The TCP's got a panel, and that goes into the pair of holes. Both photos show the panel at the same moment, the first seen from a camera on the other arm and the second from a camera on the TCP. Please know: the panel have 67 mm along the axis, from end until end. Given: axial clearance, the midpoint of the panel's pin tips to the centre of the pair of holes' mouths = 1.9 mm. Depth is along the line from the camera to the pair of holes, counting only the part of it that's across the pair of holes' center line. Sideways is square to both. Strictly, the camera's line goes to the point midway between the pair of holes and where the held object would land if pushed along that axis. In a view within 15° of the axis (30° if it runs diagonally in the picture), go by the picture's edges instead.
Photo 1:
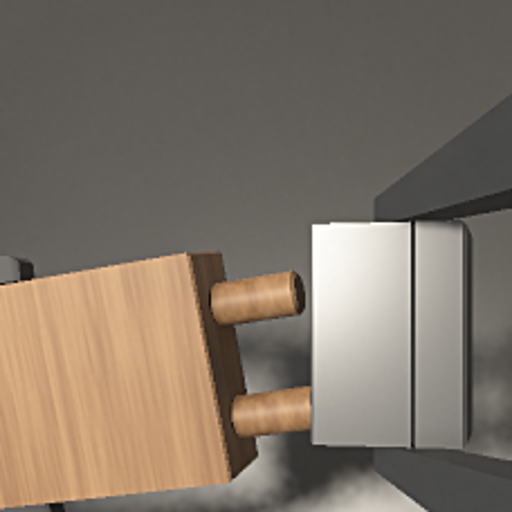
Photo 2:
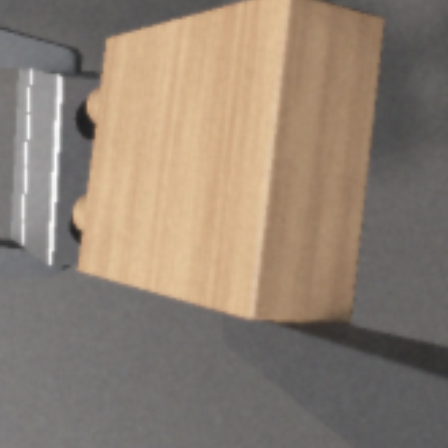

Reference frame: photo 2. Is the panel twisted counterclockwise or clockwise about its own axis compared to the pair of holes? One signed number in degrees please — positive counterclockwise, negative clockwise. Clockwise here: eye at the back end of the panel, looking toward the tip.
-7.4
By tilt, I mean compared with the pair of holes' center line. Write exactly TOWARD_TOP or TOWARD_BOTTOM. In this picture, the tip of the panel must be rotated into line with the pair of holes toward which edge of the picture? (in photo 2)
TOWARD_TOP
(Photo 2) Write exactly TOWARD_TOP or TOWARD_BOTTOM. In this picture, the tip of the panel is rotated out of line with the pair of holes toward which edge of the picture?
TOWARD_BOTTOM
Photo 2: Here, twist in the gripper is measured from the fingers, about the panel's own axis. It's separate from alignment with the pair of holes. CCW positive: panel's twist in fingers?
-7.4°
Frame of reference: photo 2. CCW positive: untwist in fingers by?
+7.4°
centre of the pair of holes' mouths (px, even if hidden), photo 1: x=321, y=334
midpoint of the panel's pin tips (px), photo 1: x=310, y=349
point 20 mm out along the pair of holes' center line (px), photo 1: x=206, y=334
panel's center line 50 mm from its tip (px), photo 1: x=39, y=388
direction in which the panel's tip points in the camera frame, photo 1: [0.97, -0.14, -0.20]
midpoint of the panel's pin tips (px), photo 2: x=97, y=159
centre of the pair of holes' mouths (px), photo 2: x=93, y=171
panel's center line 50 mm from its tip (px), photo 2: x=244, y=160
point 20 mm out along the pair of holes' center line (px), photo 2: x=139, y=191
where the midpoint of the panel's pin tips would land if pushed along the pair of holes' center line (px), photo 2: x=93, y=158
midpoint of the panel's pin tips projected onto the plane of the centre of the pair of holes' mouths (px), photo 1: x=321, y=349
